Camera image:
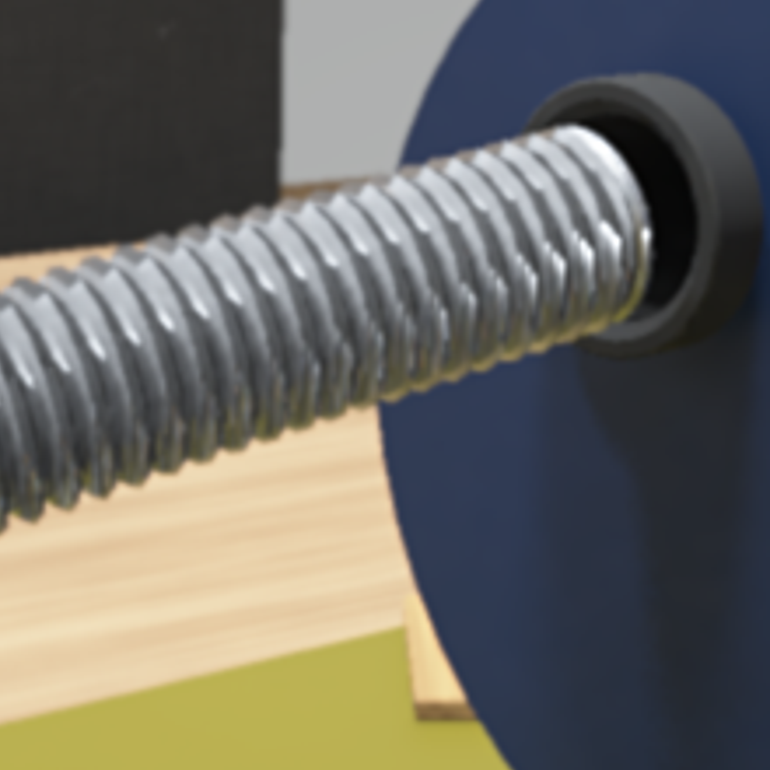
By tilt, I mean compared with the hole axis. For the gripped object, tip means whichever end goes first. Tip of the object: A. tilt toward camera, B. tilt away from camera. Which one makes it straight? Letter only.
B
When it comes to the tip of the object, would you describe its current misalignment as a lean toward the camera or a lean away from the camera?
Toward
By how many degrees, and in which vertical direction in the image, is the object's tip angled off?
6° up
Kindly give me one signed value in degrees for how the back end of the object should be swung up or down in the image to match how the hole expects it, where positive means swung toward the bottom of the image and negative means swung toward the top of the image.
-6°
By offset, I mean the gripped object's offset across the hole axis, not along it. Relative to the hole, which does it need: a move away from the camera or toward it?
away
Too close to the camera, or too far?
Too close.
